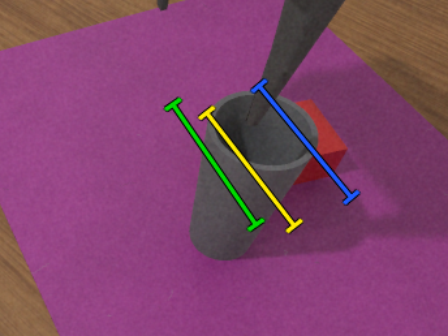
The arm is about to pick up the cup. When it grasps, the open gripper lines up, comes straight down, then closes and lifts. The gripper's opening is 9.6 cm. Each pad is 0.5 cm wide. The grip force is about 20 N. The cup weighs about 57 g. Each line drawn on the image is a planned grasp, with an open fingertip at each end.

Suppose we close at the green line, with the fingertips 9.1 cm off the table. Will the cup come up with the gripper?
No.
